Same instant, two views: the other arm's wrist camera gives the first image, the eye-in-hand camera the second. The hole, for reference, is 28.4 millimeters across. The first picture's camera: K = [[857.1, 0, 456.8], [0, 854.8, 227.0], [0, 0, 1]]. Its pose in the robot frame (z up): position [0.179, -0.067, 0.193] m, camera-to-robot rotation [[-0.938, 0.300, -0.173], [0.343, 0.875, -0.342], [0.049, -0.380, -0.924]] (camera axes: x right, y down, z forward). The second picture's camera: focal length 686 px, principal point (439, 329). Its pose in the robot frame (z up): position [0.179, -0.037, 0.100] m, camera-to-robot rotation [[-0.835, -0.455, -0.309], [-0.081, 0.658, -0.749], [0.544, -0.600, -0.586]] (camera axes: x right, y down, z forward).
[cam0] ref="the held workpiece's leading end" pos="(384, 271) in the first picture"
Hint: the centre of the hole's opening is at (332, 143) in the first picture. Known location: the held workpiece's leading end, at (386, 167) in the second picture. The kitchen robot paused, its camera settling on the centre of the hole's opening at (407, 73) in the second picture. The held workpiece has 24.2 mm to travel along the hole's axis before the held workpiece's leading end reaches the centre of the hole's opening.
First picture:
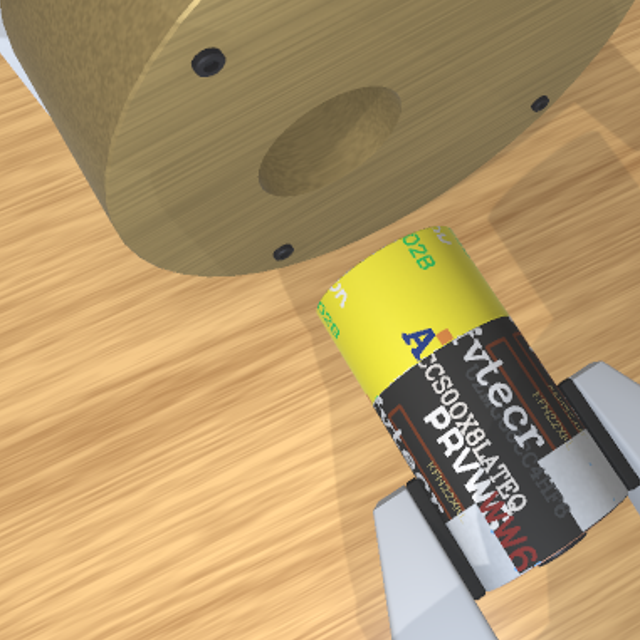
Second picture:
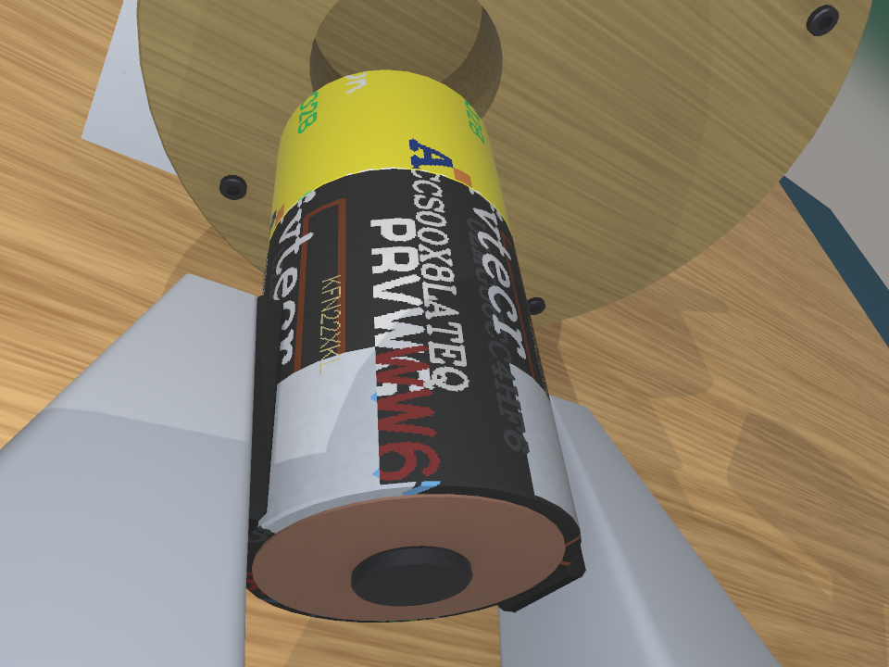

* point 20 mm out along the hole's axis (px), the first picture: (394, 233)
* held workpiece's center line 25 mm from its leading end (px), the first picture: (467, 400)
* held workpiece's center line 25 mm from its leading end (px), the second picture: (396, 320)
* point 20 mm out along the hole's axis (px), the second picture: (421, 152)
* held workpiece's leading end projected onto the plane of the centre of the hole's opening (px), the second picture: (374, 68)
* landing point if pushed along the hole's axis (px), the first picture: (310, 161)
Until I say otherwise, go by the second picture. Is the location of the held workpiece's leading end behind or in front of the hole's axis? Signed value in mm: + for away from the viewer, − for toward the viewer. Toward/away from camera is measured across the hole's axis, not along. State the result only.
-1
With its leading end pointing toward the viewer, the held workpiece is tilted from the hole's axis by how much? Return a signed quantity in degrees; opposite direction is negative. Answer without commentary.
1
